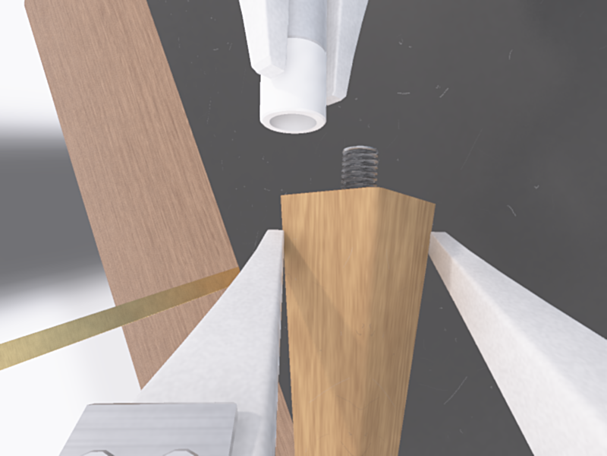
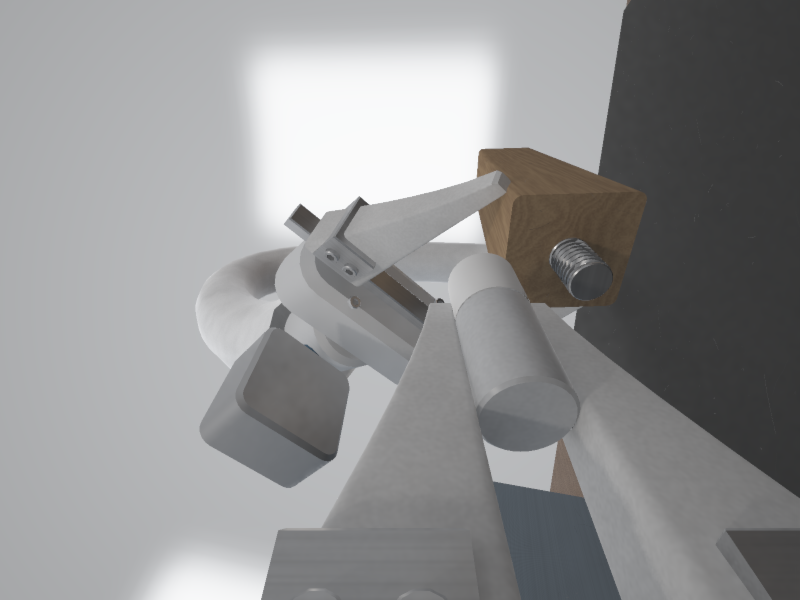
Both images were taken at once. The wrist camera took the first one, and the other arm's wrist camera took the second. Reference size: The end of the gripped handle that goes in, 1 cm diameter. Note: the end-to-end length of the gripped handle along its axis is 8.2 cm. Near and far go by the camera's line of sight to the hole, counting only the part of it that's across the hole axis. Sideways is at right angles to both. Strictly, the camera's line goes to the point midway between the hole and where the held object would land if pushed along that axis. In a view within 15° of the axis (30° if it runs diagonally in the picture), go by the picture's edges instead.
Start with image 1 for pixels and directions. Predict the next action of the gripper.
Swing the gripped handle's rear end 2° right, pivoting on its tip. Shift the gripped handle 16.5 mm left and 18.1 mm toward the camera. Then slide it straight in.
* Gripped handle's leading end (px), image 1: (360, 150)
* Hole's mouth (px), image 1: (293, 123)
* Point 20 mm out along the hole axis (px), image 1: (292, 212)
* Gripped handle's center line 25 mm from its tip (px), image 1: (356, 242)
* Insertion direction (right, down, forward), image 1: [0.01, -1.00, 0.04]
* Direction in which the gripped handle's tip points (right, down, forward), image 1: [0.05, -1.00, 0.04]
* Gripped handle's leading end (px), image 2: (591, 282)
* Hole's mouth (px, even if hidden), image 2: (481, 282)
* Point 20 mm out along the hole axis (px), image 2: (468, 245)
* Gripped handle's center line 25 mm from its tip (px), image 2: (552, 236)
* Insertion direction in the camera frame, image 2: [0.00, 0.51, -0.86]
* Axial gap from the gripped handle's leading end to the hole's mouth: 1.3 mm
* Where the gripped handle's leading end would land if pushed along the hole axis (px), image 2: (593, 285)
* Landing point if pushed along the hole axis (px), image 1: (360, 145)
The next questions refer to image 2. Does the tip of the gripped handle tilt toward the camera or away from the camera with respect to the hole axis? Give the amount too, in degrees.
Away, 2°
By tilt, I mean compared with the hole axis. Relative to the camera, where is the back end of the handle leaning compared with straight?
Toward the camera
